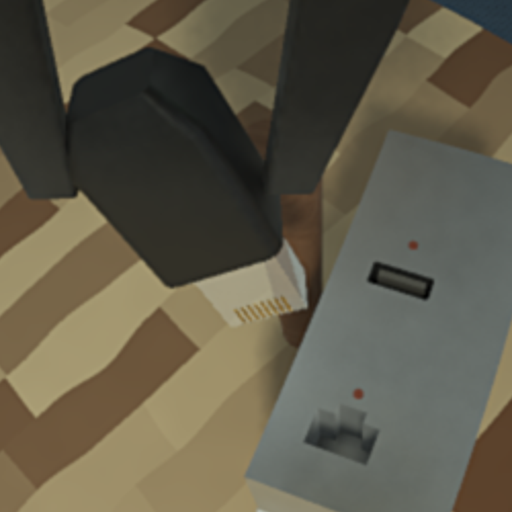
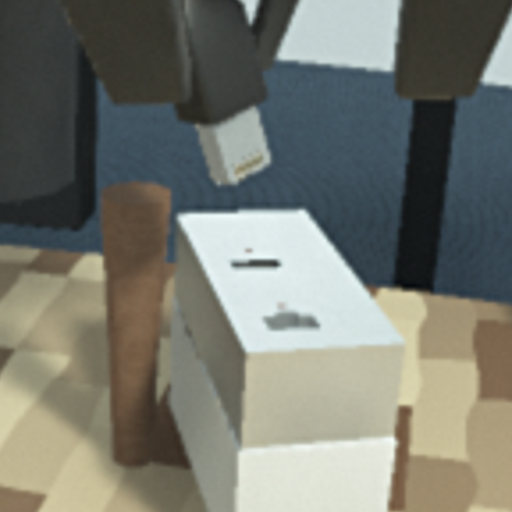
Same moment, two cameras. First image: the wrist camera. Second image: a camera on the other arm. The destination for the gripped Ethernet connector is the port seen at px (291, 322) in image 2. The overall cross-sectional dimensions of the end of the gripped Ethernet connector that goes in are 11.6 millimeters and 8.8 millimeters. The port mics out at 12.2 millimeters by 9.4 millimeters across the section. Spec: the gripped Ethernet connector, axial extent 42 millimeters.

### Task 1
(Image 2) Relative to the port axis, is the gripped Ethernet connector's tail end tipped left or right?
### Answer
Left
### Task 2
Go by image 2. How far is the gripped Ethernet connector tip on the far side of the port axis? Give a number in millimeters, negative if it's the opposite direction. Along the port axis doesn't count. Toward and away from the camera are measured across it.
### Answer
+0.9
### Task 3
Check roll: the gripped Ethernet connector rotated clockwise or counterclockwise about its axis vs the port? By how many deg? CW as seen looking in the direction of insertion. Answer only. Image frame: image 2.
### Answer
26° counterclockwise
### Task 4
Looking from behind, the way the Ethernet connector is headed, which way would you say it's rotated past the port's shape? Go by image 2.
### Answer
Counterclockwise.
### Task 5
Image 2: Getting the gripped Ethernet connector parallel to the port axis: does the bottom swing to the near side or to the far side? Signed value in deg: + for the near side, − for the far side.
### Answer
+5
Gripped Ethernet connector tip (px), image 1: (268, 299)
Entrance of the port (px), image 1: (341, 436)
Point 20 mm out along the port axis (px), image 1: (340, 393)
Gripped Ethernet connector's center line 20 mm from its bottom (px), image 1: (205, 211)
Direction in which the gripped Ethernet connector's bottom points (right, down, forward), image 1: [0.49, 0.44, 0.75]
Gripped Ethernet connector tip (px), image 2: (242, 172)
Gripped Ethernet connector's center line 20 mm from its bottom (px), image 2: (217, 87)
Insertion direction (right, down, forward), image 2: [-0.07, 0.86, 0.51]
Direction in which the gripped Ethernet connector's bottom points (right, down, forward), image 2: [0.24, 0.79, 0.57]
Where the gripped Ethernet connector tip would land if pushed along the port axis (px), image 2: (233, 316)
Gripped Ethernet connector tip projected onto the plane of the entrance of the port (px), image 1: (287, 392)
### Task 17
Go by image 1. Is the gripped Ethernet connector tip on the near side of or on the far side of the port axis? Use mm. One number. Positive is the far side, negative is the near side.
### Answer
+9.6
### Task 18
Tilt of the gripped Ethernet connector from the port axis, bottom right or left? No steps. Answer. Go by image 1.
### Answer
Right
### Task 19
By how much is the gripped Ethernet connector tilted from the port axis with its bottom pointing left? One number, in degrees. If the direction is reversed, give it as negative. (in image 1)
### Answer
-16
